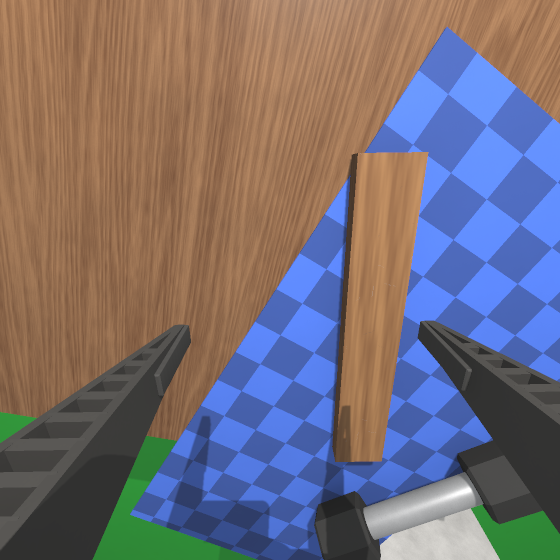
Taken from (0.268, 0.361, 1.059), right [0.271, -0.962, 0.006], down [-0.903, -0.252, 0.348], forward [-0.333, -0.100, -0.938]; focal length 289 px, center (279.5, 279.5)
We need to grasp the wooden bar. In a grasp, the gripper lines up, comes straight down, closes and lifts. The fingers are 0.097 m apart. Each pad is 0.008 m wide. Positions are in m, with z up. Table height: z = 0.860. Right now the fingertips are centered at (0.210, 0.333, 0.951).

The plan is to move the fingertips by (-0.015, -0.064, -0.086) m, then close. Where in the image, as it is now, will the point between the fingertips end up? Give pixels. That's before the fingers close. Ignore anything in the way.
(370, 309)

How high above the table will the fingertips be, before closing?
0.005 m

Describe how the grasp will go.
It's held firmly, and lifts cleanly.

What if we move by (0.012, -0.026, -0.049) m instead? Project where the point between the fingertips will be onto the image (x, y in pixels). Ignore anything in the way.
(346, 280)

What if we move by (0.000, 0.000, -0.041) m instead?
(298, 293)

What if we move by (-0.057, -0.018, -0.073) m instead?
(296, 350)

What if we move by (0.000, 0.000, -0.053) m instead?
(296, 285)

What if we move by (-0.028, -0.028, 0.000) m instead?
(343, 396)

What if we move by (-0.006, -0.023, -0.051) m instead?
(330, 305)

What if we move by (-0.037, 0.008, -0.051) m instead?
(268, 336)

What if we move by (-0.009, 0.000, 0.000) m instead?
(298, 348)
